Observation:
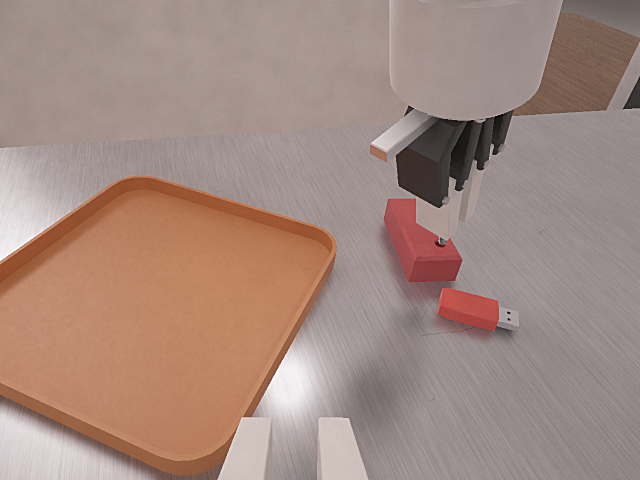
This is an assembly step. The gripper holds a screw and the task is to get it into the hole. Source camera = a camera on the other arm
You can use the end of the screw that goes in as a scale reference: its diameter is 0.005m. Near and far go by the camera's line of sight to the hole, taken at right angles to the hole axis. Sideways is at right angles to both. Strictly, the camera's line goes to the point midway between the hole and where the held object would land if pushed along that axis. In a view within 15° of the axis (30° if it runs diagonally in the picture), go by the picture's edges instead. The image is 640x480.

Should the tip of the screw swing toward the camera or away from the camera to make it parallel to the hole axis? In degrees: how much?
Can't tell exactly from this view: probably between 35 degrees toward and 2 degrees away. A closer look or another angle would help.
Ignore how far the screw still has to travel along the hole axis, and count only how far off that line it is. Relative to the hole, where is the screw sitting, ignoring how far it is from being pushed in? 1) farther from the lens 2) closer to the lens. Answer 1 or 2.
2
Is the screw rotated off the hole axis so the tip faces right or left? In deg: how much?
Unclear from this view: somewhere between 3 degrees left and 33 degrees right. A closer look or another angle would help.
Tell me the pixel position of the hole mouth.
[440, 243]
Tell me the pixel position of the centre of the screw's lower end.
[442, 241]
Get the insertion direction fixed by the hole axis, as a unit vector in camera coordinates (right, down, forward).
[-0.08, 0.78, 0.62]
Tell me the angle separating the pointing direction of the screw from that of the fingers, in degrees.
0
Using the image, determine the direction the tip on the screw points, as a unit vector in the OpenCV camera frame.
[0.13, 0.63, 0.77]
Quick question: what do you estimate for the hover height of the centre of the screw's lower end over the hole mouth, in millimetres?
3.1
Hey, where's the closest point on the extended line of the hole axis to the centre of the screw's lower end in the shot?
[441, 239]
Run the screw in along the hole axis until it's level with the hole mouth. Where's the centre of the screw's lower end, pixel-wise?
[441, 245]
